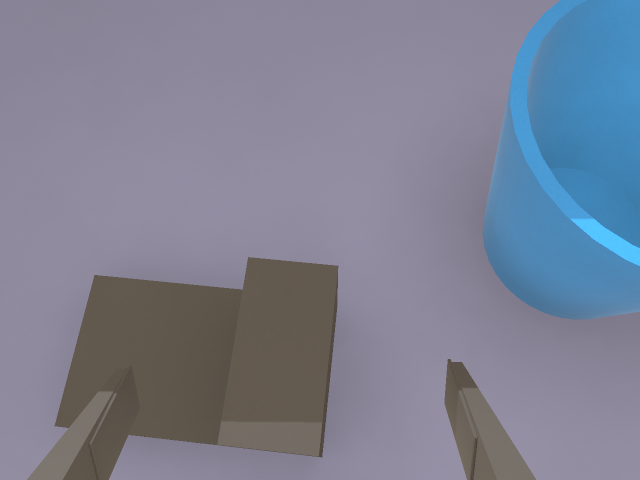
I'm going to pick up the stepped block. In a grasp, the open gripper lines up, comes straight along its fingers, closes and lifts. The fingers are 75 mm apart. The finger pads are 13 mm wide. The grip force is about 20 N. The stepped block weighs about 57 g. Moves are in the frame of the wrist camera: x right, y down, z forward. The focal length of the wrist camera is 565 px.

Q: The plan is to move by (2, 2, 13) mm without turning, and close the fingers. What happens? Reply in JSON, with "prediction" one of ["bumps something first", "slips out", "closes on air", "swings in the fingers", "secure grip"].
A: {"prediction": "secure grip"}

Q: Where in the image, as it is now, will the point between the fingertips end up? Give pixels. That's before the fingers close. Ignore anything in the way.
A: (299, 381)

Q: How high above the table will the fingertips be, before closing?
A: 21 mm
